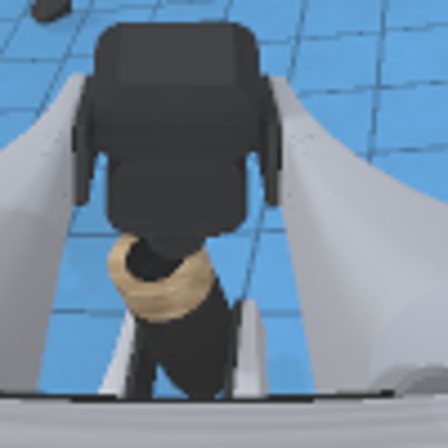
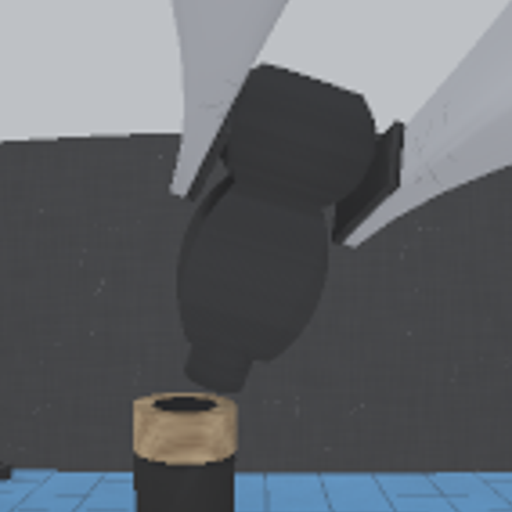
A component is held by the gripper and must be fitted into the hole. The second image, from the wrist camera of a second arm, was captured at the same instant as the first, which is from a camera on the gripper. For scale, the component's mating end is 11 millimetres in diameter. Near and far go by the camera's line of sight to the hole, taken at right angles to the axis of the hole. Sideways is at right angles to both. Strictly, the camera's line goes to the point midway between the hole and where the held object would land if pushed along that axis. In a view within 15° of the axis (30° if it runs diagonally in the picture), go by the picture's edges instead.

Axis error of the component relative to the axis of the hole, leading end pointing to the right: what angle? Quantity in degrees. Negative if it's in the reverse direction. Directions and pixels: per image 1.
-10

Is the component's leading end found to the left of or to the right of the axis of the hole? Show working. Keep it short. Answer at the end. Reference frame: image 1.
Leading end at [176, 233], hole at [155, 256]
Gap along the axis ≈ 4.0 mm
Pushed straight in, it lands at [182, 246]
Its miss has a component of 28.9 px to the right
Scale that way ≈ 5.53 px/mm
Offset = 28.9 / 5.53 = 5.2 mm
=> right

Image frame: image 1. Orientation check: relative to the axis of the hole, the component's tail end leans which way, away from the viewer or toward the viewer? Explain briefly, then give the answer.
Leading end at [176, 233]
50 mm back along its center line: [177, 70]
If it were straight, that would be at [88, 30]
The difference has a component of 59.1 px toward the viewer
At about 4.51 px/mm, that's 59.1 / 4.51 = 13.1 mm
Its tail end leans asin(13.1 / 50) = 15° that way, so its leading end points away from the viewer
=> toward

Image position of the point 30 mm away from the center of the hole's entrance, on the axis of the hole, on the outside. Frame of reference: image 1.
[104, 149]

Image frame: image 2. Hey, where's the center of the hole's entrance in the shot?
[185, 404]

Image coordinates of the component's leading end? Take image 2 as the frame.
[213, 380]

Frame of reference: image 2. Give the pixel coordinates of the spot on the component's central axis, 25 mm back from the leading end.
[257, 245]

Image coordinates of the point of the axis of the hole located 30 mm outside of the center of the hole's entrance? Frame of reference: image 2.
[186, 230]

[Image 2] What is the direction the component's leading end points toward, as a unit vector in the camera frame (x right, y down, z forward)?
[-0.28, 0.88, 0.38]

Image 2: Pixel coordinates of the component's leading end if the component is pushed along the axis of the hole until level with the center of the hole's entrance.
[212, 402]

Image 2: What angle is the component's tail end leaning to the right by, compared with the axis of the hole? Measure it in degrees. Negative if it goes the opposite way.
+16

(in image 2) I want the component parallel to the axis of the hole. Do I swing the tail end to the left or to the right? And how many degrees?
16° left

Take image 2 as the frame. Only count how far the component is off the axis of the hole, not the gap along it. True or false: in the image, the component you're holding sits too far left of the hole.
False

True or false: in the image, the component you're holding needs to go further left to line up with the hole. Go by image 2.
True
